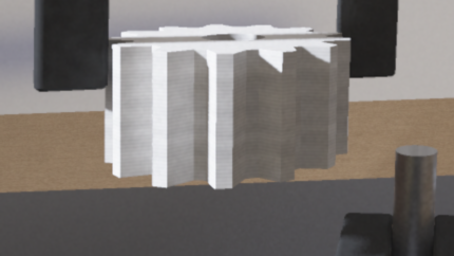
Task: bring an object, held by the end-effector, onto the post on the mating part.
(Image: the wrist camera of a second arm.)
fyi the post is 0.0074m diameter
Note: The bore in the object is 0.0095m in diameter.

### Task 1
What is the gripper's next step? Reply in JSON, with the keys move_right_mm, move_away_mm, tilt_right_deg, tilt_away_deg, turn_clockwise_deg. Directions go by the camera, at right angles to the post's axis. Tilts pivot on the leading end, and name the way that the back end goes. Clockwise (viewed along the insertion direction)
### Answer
{"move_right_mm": 30.0, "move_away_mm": 8.2, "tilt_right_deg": 1, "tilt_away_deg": 0, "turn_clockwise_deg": 0}
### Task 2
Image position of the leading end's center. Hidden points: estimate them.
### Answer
[232, 152]
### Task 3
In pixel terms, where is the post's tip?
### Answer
[416, 150]
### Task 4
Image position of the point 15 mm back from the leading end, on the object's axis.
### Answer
[233, 57]
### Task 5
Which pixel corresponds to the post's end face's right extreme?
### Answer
[437, 150]
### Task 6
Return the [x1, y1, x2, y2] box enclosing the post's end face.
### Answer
[395, 145, 437, 156]
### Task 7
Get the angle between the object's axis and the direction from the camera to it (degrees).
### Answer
75°
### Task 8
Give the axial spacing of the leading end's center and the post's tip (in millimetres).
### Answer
2.0 mm
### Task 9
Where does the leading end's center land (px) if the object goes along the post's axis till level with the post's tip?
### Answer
[232, 164]
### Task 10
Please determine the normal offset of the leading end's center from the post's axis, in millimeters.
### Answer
31.1 mm
